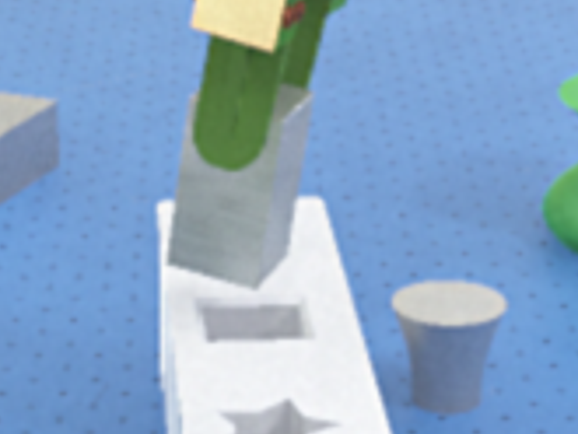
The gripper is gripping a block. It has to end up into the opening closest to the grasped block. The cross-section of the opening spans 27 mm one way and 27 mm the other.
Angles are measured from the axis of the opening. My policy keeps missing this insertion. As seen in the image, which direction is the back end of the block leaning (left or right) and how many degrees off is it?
Right, 8 degrees
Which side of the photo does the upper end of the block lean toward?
The right.
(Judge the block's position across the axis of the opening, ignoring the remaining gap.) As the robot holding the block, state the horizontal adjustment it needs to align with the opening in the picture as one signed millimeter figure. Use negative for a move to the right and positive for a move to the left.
-7.1 mm
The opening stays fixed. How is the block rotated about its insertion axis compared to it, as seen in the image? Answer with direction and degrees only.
clockwise 24 degrees
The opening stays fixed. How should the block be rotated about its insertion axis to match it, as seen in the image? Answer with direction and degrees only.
counterclockwise 24 degrees
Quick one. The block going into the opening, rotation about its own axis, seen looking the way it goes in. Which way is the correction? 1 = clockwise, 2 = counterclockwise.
2
